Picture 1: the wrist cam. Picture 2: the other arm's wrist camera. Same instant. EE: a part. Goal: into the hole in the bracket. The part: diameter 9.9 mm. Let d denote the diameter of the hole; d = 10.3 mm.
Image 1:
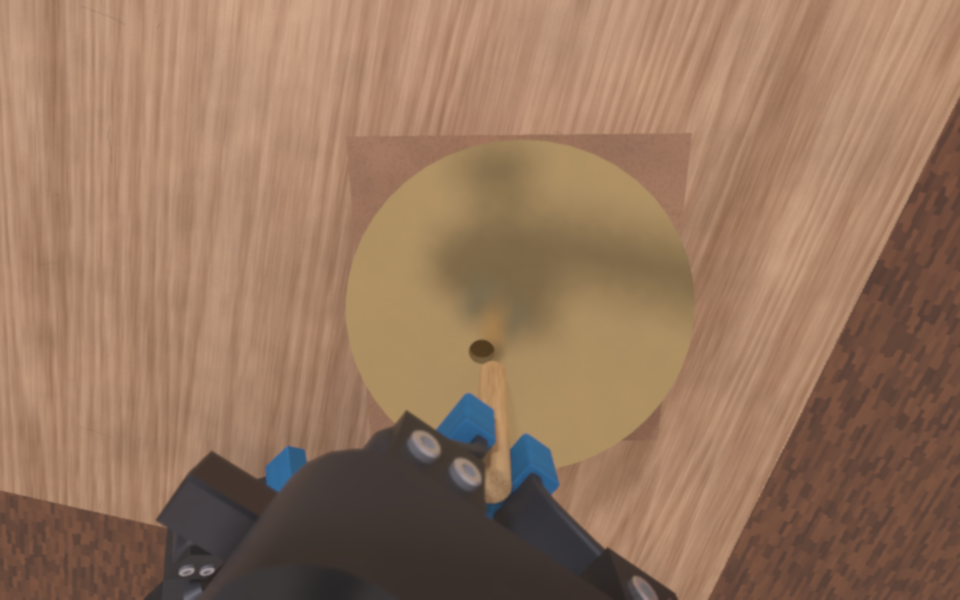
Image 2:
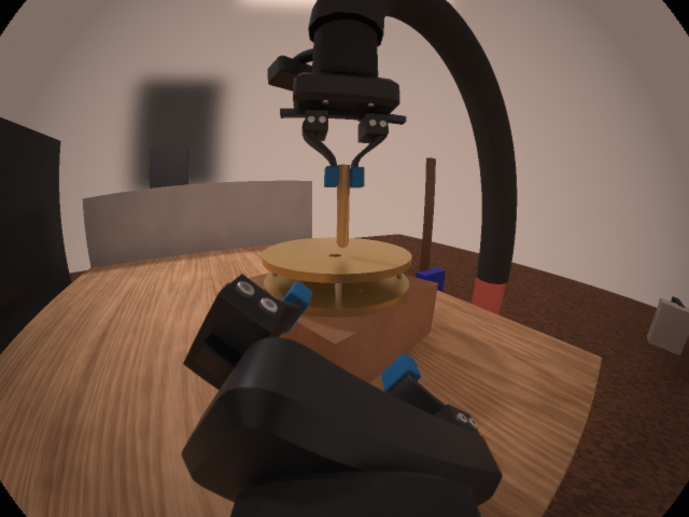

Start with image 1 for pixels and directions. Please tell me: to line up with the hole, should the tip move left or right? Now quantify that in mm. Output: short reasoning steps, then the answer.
Tip at (492, 369), hole at (481, 351)
Gap along the axis ≈ 6.7 mm
Pushed straight in, it lands at (492, 361)
Its miss has a component of 11.4 px right
Scale that way ≈ 2.55 px/mm
Offset = 11.4 / 2.55 = 4.5 mm
=> left, 4.5 mm
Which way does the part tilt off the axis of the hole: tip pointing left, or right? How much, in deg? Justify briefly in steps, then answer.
Tip at (492, 369)
50 mm back along its center line: (491, 444)
If it were straight, that would be at (491, 444)
The difference has a component of 0.3 px left
At about 3.66 px/mm, that's 0.3 / 3.66 = 0.1 mm
Its rear end leans asin(0.1 / 50) = 0° that way
=> 0 degrees
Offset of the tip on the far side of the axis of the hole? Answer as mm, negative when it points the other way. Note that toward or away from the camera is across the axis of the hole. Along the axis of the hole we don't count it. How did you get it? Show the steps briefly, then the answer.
Image 1: tip at (492, 369), hole at (481, 351)
Image 2: tip at (342, 247), hole at (335, 255)
Let g be the gap along the axis, d the offset away from image 1's camera, and s the offset to the right in image 1
s ≈ 4.5 mm
In image 1 it looks 6.1 mm out along the axis: 0.38 g + 0.93 d - 0.03 s = 6.1
In image 2 it looks 6.5 mm out along the axis: 0.97 g - 0.18 d + 0.16 s = 6.5
Solving: g = 6.7 mm, d = 4.0 mm
=> 4.0
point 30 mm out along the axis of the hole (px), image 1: (479, 386)
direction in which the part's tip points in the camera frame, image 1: [0.03, -0.27, 0.96]
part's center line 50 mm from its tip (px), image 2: (343, 186)
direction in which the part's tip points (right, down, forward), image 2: [-0.02, 0.97, 0.26]
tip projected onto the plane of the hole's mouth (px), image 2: (342, 255)
